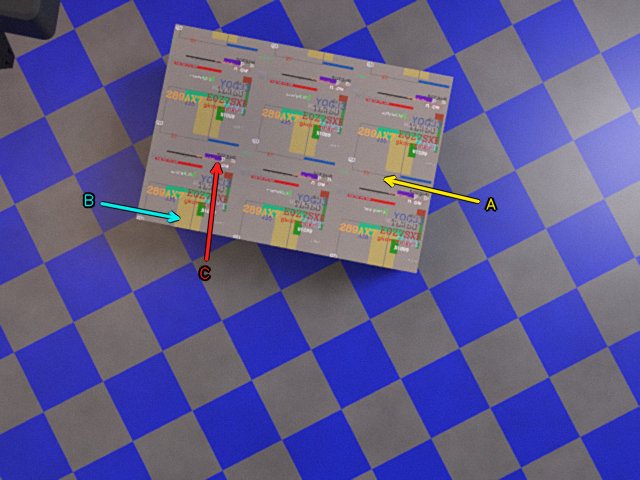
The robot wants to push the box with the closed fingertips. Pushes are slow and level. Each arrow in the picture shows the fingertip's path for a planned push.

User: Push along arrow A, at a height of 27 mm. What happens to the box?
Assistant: It slides along with almost no turn.
